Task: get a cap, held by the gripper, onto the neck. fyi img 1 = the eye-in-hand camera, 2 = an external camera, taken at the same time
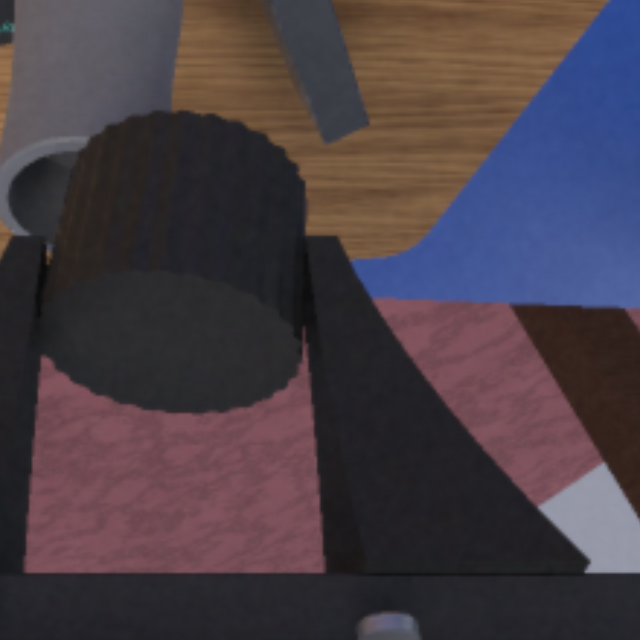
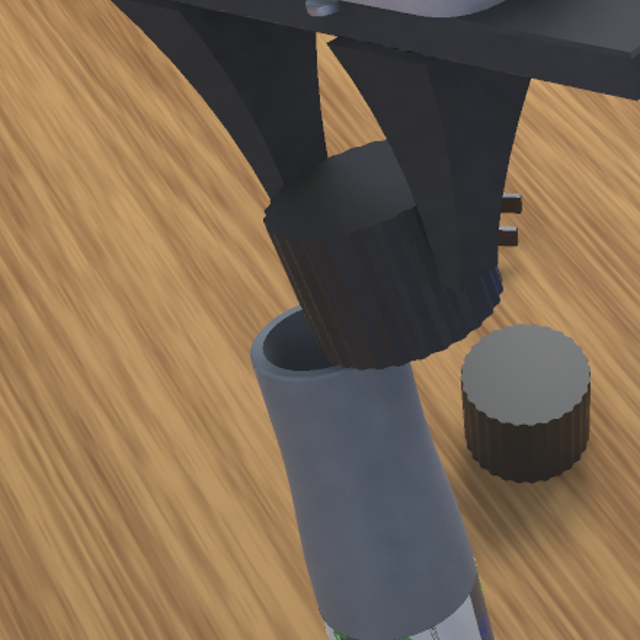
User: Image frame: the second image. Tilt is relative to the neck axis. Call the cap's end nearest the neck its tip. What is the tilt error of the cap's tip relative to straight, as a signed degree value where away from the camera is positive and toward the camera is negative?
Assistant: -3°
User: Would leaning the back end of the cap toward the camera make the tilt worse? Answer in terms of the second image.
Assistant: No
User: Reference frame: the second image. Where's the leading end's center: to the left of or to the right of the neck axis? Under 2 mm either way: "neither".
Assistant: Right
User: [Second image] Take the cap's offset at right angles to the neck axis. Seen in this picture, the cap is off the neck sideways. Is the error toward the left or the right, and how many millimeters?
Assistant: Toward the right, 14.5 mm
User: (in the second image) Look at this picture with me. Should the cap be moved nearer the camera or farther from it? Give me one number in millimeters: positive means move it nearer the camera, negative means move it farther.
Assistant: -8.0 mm
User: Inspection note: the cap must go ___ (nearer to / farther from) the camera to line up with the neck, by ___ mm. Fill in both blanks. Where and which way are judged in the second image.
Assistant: Farther from, 8.0 mm
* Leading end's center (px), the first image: (187, 192)
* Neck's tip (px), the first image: (81, 203)
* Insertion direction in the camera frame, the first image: [0.00, -0.68, 0.74]
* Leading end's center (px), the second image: (410, 312)
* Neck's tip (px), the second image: (324, 334)
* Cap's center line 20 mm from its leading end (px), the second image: (368, 206)
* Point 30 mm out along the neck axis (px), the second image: (277, 175)
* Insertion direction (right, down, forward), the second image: [0.15, 0.83, 0.55]
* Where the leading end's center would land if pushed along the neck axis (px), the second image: (416, 335)
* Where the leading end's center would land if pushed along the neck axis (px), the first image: (187, 167)
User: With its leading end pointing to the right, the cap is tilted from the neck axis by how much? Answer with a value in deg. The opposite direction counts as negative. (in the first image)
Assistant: 6
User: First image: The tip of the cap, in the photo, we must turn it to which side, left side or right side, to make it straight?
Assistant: left
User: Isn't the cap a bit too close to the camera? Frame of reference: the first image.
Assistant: Yes
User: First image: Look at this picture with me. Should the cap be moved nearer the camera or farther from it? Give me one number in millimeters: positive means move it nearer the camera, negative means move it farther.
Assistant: -7.9 mm
